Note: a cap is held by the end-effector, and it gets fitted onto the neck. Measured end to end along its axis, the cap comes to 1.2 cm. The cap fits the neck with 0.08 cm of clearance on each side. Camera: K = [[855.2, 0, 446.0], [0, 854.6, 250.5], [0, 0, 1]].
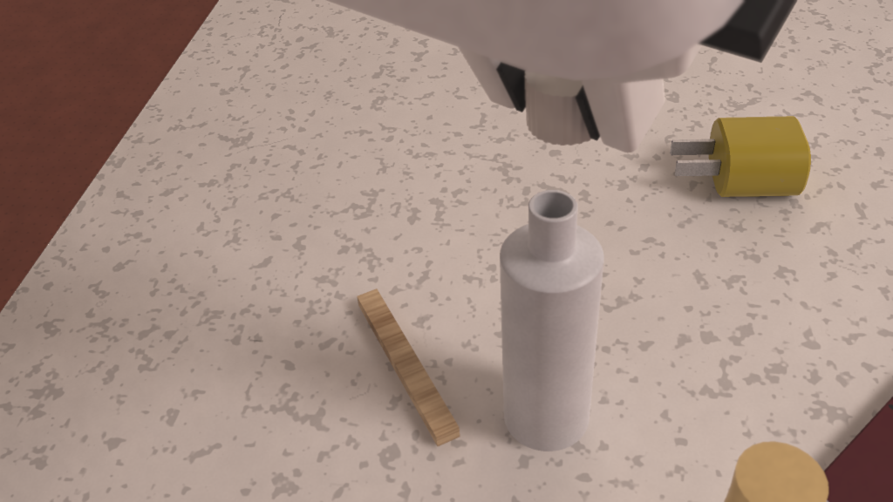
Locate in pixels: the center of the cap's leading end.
[566, 121]

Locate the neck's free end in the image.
[553, 205]

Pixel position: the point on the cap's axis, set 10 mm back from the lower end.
[566, 82]

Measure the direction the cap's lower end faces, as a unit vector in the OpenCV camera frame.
[0.10, 0.71, 0.70]

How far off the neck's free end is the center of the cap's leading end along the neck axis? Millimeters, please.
22.0 mm

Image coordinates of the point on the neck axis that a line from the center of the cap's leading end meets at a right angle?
[555, 127]

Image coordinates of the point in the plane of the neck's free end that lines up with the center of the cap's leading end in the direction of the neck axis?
[562, 198]

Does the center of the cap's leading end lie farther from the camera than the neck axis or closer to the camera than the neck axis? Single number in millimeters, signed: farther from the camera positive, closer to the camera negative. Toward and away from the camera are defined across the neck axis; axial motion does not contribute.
2.5

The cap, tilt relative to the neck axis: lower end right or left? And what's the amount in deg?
Right, 1.9 degrees
